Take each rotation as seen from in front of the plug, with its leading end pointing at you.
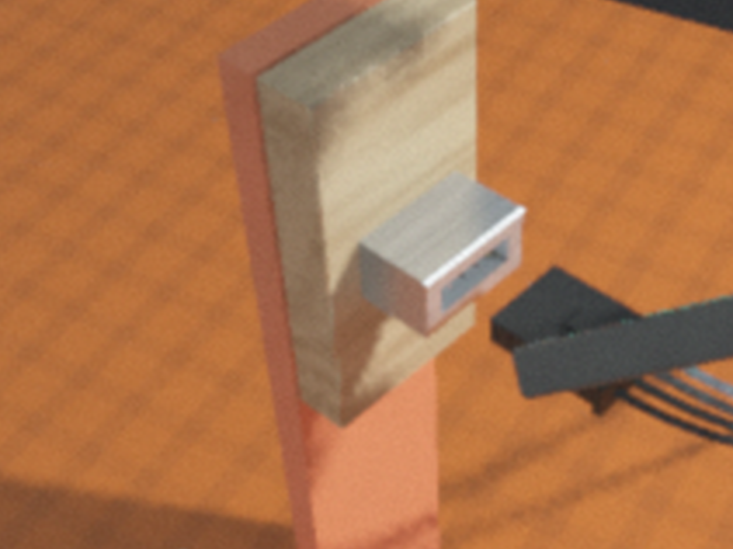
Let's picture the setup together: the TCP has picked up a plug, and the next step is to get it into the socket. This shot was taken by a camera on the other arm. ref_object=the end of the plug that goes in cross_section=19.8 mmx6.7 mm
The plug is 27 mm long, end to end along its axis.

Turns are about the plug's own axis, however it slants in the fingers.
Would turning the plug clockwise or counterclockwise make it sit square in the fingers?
counterclockwise

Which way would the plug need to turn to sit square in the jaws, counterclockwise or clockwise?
counterclockwise
